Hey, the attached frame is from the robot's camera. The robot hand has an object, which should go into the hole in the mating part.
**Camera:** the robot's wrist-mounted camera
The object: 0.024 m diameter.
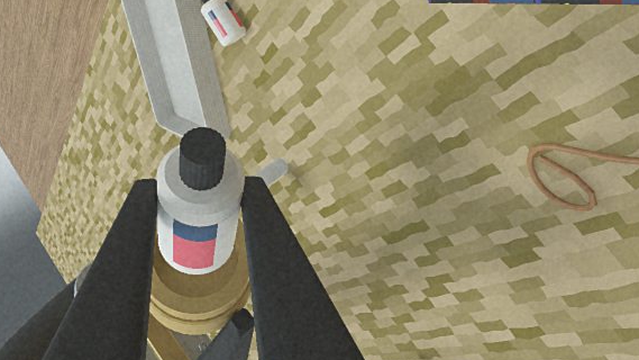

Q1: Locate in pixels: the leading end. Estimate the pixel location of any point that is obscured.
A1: [196, 240]
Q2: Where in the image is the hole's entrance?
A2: [195, 253]
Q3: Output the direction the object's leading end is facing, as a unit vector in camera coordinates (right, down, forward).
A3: [-0.06, 0.69, 0.72]
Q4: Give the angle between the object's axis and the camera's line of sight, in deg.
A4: 27 deg
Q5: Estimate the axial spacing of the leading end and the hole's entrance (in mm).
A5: 25 mm
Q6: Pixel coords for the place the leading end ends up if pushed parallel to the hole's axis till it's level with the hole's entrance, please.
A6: [197, 265]
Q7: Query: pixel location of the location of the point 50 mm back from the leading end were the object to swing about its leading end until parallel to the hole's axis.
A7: [193, 168]
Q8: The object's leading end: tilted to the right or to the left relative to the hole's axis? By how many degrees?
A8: Left, 3 deg
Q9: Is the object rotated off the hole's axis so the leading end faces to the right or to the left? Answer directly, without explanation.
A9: Left
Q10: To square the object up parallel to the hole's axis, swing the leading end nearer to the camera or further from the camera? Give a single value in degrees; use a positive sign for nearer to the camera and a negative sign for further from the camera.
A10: -7
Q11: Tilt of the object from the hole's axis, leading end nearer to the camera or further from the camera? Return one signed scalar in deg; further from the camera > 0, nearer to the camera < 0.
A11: -7
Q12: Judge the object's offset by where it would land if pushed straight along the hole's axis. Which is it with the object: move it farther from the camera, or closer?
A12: Move it farther from the camera, 5 mm.
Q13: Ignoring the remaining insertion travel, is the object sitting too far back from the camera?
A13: No.
